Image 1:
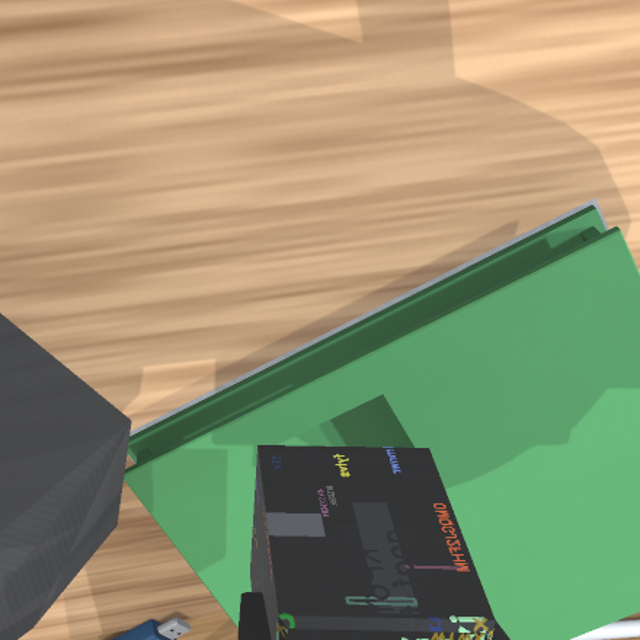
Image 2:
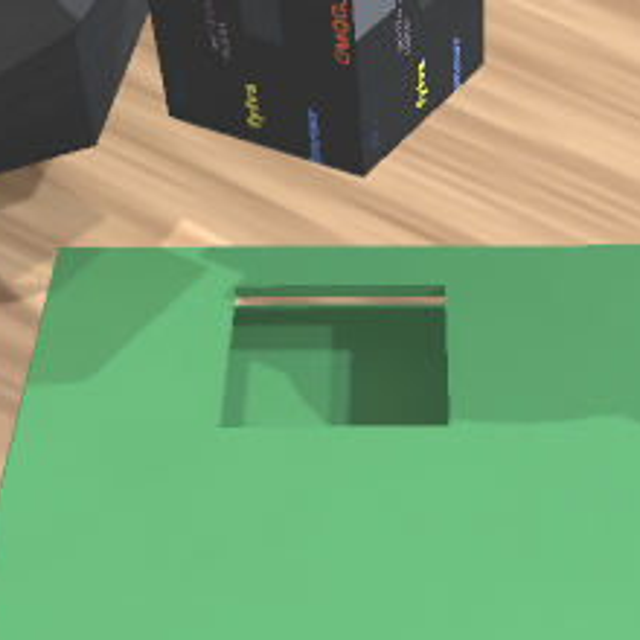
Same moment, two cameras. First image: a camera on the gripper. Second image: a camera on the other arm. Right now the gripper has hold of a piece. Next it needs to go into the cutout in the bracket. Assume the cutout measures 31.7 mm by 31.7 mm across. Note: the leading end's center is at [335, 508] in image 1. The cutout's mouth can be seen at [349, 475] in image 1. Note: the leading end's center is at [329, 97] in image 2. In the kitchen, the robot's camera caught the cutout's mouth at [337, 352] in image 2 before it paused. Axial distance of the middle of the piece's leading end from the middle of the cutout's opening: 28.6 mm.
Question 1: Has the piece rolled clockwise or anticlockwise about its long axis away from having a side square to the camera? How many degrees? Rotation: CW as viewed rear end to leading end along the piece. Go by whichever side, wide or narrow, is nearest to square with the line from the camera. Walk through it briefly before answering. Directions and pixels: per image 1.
Across its leading end, its midline runs from [259, 506] to [411, 509]
Square to the camera, that would run from [260, 521] to [410, 495]
So it's rolled about 14° clockwise
Answer: clockwise, 14°

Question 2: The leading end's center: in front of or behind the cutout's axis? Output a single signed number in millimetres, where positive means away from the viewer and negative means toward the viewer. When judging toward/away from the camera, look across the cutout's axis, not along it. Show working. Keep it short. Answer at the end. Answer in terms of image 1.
Image 1: leading end at [335, 508], cutout at [349, 475]
Image 2: leading end at [329, 97], cutout at [337, 352]
Let g be the gap along the axis, d the offset away from image 1's camera, and s the offset to the right in image 1
s ≈ -4.6 mm
In image 1 it looks 5.0 mm out along the axis: 0.65 g + 0.76 d + 0.01 s = 5.0
In image 2 it looks 33.8 mm out along the axis: 0.78 g - 0.59 d - 0.18 s = 33.8
Solving: g = 28.7 mm, d = -17.9 mm
Answer: -17.9

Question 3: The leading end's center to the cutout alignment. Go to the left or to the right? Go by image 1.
right

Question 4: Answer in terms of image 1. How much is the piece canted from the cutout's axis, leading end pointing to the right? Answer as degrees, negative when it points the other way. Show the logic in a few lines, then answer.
Leading end at [335, 508]
20 mm back along its center line: [353, 590]
If it were straight, that would be at [356, 589]
The difference has a component of 3.9 px to the left
At about 5.94 px/mm, that's 3.9 / 5.94 = 0.7 mm
Its rear end leans asin(0.7 / 20) = 2° that way, so its leading end points to the right
Answer: 2

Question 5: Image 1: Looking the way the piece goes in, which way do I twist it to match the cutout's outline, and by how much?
Counterclockwise, 31°
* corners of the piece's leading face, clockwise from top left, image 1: [263, 446], [420, 449], [402, 566], [255, 563]
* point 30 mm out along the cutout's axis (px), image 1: [379, 576]
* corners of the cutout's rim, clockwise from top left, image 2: [234, 285], [444, 285], [449, 426], [218, 427]
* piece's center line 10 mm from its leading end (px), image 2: [323, 25]
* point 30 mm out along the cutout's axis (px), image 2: [326, 163]
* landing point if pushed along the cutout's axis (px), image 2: [338, 275]
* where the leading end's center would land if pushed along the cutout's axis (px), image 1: [310, 418]

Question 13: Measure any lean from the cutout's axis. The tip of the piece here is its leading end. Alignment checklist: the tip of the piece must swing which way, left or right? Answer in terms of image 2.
left

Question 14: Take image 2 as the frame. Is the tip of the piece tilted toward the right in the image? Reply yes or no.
yes

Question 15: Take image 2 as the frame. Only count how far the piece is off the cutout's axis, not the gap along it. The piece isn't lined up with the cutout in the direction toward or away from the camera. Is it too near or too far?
Too far

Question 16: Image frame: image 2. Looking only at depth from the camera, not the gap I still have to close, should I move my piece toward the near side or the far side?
Toward the near side.
